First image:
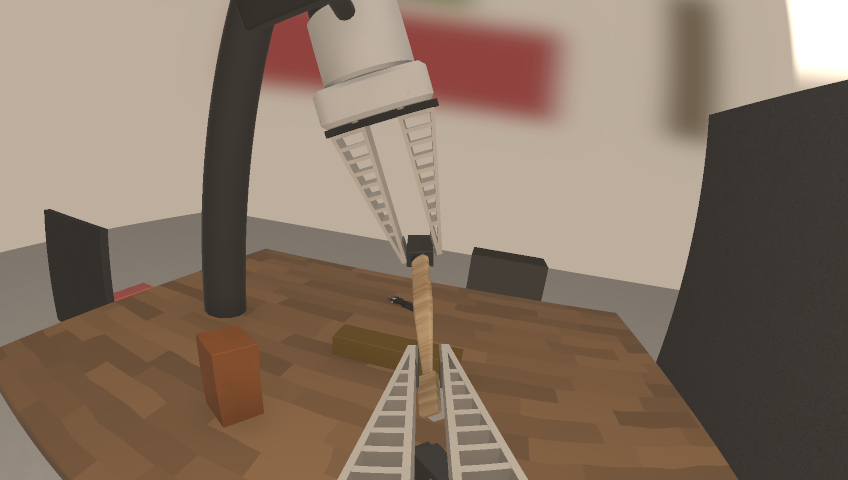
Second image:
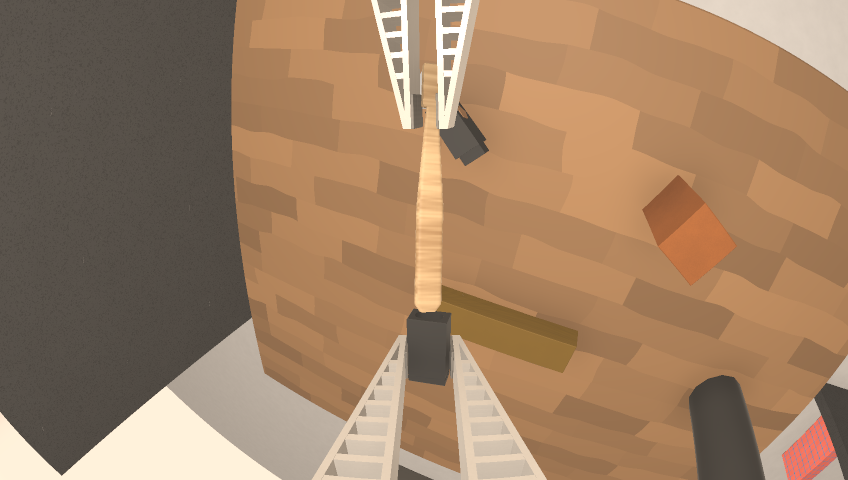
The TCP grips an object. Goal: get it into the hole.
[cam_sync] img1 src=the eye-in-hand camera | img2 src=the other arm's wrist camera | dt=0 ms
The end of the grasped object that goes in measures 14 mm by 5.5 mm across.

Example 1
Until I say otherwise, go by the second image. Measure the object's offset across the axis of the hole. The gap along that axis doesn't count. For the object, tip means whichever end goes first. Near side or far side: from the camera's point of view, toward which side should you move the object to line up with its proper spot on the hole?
Far side
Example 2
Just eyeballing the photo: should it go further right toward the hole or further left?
It should go further right.
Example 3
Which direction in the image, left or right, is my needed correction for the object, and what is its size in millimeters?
Right, 1 mm
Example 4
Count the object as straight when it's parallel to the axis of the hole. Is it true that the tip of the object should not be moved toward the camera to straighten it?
Yes
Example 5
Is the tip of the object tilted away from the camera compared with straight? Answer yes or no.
no
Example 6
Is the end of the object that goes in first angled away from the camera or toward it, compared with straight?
toward
